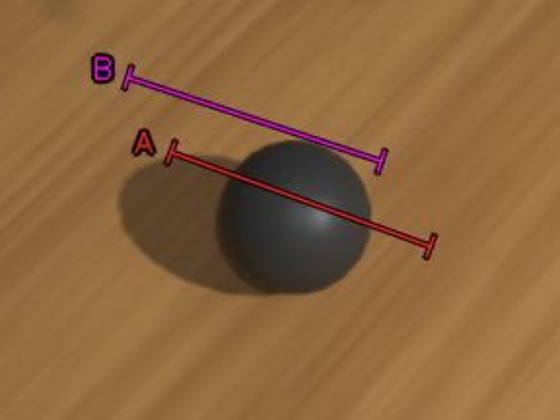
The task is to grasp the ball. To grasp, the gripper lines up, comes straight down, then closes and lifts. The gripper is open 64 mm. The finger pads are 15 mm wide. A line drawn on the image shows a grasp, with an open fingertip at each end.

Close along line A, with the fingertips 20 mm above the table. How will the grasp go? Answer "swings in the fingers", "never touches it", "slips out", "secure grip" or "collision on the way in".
secure grip
